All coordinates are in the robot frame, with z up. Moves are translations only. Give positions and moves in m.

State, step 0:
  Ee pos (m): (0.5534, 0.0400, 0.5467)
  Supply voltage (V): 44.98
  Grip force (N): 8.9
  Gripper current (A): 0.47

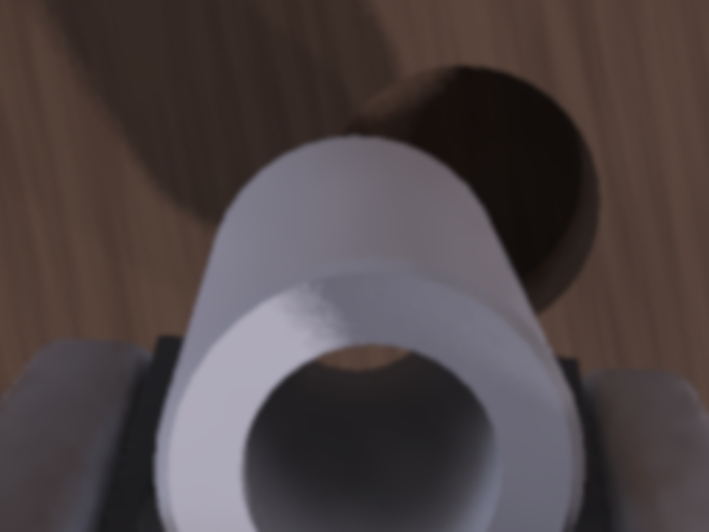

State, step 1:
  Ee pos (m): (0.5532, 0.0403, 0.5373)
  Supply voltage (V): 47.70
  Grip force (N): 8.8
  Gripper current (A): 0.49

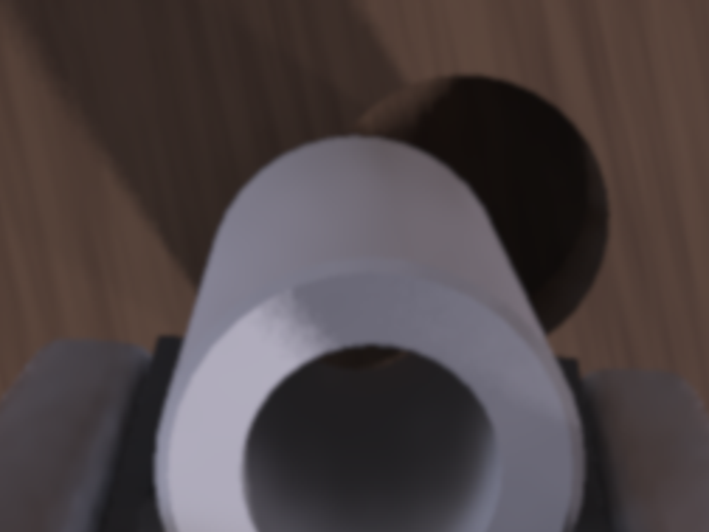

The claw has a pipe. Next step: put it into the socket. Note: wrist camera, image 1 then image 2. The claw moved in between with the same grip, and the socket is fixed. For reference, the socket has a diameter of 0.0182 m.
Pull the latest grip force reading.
8.8 N
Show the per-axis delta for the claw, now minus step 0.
(-0.0002, 0.0003, -0.0094)
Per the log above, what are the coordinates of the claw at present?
(0.5532, 0.0403, 0.5373)
